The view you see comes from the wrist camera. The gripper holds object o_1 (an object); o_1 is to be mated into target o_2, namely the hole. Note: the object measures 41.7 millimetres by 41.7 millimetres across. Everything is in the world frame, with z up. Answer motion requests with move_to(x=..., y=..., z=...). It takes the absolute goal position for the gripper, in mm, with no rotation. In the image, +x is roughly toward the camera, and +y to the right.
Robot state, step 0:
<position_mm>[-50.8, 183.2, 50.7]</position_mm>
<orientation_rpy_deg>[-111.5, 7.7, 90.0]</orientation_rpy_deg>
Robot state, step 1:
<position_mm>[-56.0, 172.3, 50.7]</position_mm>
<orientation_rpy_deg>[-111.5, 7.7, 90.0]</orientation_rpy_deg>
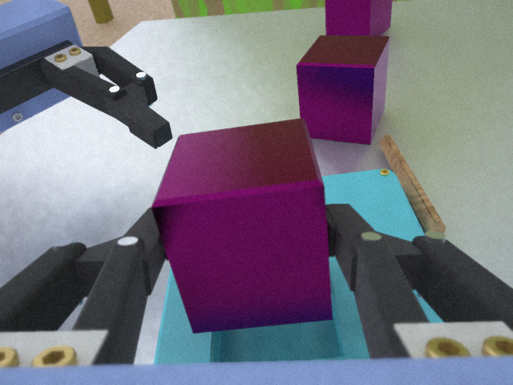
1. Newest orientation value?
[-111.5, 7.7, 90.0]
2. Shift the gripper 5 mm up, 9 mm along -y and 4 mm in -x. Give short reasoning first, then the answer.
Now at [-56.0, 172.3, 50.7]
Move by [-4.0, -9.0, 5.0]
x: -56.0 - 4.0 = -60.0
y: 172.3 - 9.0 = 163.3
z: 50.7 + 5.0 = 55.7
Answer: move_to(x=-60.0, y=163.3, z=55.7)
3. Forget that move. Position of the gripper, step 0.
[-50.8, 183.2, 50.7]
